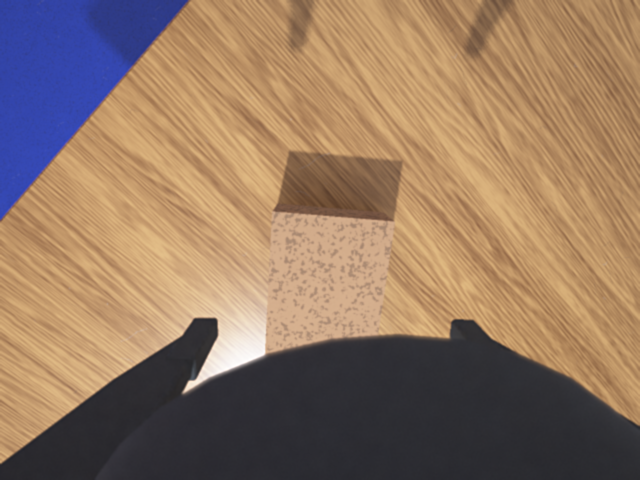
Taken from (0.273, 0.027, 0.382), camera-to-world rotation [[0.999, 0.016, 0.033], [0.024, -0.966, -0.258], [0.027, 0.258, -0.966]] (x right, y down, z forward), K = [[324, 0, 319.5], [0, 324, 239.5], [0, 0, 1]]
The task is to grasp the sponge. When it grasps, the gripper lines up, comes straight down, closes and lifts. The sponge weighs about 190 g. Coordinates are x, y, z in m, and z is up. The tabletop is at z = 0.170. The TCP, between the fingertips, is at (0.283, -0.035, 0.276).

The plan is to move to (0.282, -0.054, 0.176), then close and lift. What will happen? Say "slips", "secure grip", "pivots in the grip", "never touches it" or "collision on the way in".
secure grip

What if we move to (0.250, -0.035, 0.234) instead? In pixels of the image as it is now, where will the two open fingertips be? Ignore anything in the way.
(172, 282) and (348, 284)

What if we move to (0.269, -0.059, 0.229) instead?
(218, 320) and (380, 321)
